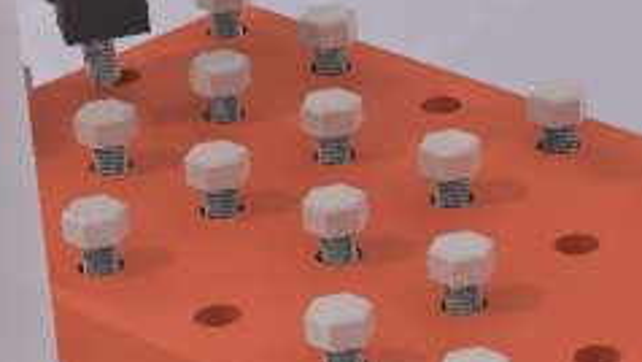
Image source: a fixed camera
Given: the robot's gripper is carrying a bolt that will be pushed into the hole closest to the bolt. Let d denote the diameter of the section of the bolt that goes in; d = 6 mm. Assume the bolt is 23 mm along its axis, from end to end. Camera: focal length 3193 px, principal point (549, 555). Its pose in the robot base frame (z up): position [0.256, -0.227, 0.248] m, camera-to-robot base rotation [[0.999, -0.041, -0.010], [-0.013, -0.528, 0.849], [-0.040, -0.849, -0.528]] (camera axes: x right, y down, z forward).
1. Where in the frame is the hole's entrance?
(120, 76)

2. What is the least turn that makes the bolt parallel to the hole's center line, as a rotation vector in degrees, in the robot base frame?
[-16, 2, 0]

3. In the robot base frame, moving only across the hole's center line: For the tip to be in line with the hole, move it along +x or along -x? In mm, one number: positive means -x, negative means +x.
-2

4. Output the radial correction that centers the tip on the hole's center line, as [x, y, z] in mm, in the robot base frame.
[2.3, 3.8, 0.0]

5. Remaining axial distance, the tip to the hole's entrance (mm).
2 mm

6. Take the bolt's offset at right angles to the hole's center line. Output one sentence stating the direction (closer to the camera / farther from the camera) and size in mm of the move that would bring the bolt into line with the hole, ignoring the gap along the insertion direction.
Move it 3 mm farther from the camera.

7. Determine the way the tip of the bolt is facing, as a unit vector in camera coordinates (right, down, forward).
[0.07, 0.67, 0.74]

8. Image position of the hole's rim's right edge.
(140, 74)

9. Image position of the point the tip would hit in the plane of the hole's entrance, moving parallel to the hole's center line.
(105, 85)

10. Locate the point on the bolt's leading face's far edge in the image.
(103, 67)

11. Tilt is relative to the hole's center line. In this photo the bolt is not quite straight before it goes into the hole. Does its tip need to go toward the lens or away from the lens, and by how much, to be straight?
Toward the lens, 15°

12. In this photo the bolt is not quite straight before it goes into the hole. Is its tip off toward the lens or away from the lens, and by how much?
Away from the lens, 15°

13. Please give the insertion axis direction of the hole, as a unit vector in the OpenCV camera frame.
[0.04, 0.85, 0.53]

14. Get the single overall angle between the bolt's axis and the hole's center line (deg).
16°
